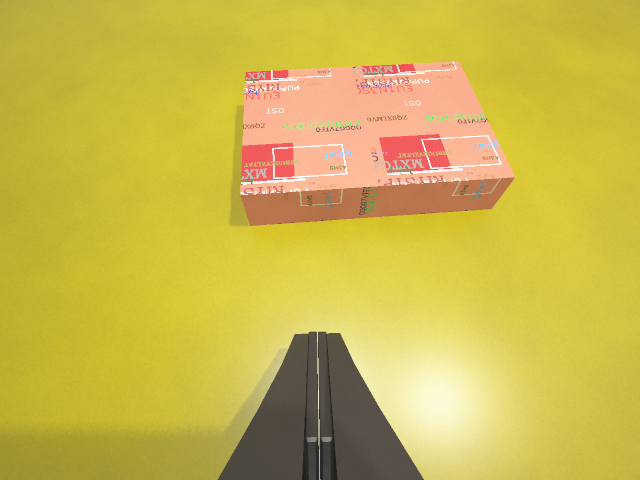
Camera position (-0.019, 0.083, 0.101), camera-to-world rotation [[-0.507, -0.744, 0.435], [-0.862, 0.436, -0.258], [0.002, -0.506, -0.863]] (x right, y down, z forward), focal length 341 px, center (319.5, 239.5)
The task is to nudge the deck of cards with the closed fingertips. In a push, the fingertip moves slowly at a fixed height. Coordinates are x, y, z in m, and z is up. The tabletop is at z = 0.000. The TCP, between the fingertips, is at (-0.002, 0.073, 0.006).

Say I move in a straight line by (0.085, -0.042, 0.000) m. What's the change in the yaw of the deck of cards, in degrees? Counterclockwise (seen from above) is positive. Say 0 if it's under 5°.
-45
